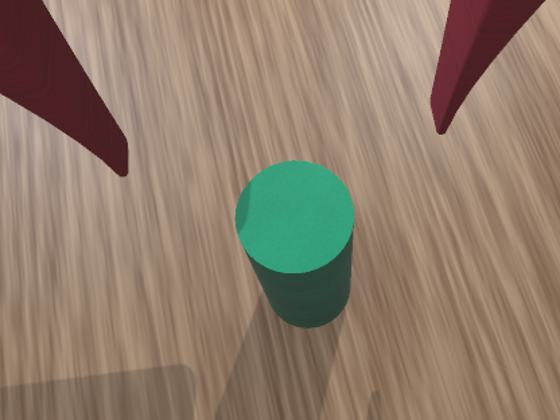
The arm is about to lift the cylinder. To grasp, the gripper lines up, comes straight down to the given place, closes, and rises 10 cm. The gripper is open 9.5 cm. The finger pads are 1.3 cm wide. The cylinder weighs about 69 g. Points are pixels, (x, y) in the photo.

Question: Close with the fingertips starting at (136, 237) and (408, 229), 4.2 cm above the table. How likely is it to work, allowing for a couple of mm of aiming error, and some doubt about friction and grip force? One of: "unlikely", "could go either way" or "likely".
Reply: could go either way
